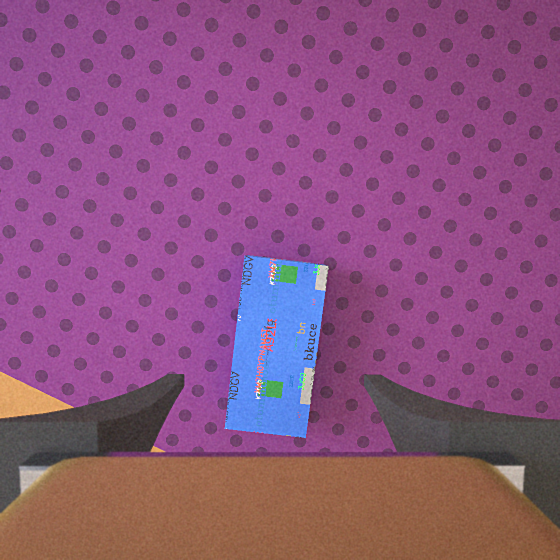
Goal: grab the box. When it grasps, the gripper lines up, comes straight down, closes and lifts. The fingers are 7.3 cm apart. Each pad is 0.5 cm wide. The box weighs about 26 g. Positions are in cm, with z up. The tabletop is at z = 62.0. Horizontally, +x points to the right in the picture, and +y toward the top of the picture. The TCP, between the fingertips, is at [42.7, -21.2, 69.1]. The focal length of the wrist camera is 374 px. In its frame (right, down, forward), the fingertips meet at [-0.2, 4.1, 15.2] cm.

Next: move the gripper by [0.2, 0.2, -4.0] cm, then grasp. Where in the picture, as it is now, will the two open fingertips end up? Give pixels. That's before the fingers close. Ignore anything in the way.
[206, 349] and [349, 349]

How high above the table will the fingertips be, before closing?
3.1 cm

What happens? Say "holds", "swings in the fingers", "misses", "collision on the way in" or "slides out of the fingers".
misses

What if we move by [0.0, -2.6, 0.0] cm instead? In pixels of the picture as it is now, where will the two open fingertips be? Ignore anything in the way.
[184, 440] and [362, 440]

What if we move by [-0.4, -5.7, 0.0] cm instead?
[177, 512] and [352, 512]

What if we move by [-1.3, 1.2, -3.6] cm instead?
[175, 332] and [321, 332]

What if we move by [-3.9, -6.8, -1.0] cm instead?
[106, 519] and [269, 519]

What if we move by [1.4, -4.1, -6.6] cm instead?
[237, 408] and [361, 408]

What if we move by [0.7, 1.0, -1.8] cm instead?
[209, 344] and [370, 345]
